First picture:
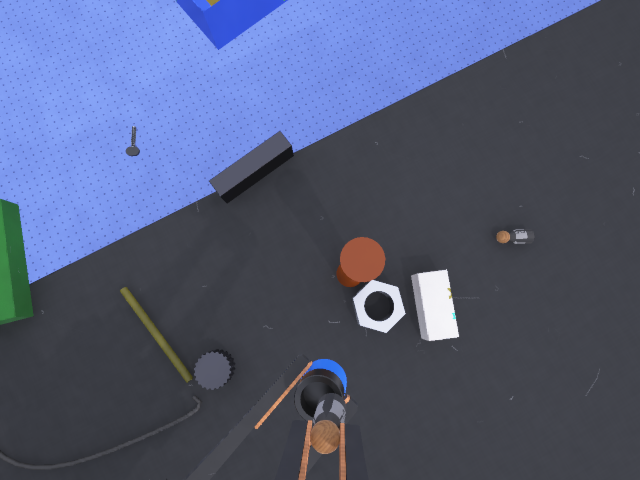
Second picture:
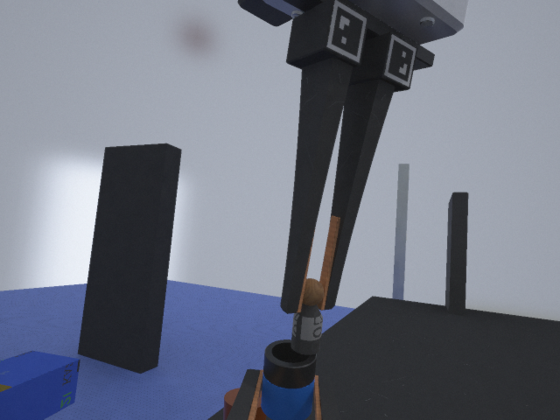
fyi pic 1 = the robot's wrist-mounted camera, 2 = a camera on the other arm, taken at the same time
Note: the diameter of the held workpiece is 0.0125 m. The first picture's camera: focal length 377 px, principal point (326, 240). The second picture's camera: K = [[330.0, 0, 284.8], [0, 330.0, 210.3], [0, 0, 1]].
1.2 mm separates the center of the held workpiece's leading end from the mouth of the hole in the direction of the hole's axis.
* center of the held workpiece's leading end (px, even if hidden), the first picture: (332, 406)
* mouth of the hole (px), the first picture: (318, 400)
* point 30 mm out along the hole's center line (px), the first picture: (306, 434)
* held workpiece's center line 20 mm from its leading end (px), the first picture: (326, 430)
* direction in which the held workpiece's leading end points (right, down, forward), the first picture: [0.12, 0.00, 0.99]
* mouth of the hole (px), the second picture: (290, 352)
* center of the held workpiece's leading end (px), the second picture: (305, 347)
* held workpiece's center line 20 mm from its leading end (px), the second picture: (309, 302)
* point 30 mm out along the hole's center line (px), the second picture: (296, 282)
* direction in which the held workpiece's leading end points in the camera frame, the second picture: [-0.08, 0.99, 0.12]
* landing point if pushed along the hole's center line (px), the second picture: (305, 350)
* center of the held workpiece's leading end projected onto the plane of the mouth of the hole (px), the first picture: (332, 405)

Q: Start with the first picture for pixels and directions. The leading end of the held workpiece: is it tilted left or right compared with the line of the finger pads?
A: right

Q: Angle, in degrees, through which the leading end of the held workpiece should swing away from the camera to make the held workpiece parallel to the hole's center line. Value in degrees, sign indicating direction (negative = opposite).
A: 1

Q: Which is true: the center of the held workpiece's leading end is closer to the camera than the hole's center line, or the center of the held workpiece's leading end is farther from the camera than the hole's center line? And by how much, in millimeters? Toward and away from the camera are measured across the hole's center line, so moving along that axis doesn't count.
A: 0.3 mm farther
